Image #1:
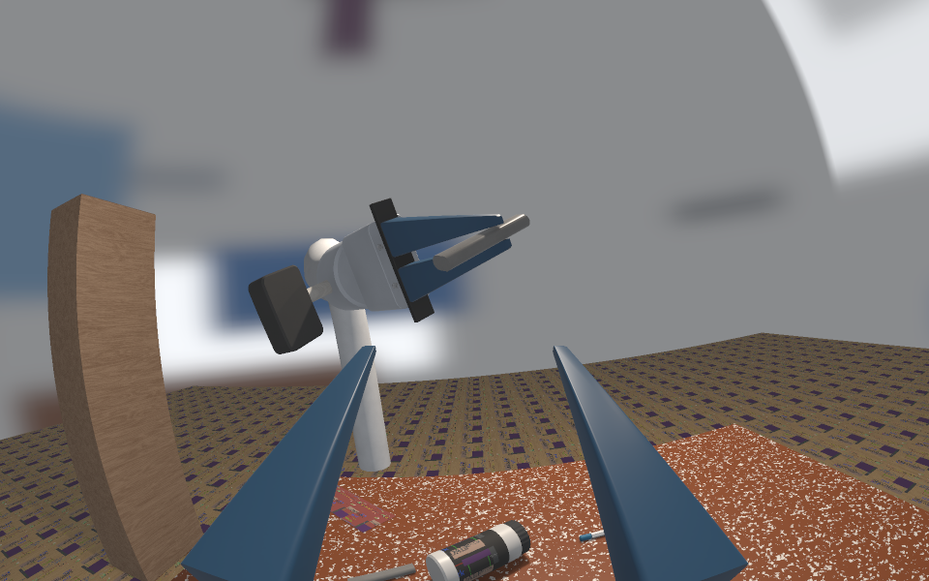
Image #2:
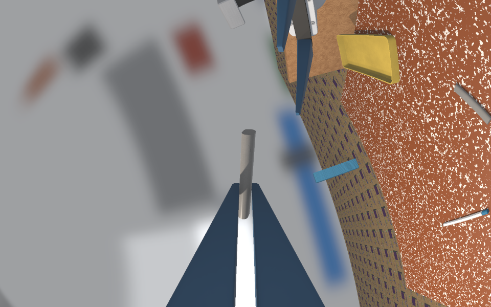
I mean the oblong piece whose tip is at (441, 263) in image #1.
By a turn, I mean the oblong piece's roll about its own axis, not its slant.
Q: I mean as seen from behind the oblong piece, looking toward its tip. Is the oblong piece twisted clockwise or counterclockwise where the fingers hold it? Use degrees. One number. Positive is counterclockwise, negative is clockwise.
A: +16
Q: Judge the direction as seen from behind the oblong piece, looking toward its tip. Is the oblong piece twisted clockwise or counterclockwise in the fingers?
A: Counterclockwise
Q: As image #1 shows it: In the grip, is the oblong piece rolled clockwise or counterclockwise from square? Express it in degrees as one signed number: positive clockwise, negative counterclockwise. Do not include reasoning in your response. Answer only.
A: +16
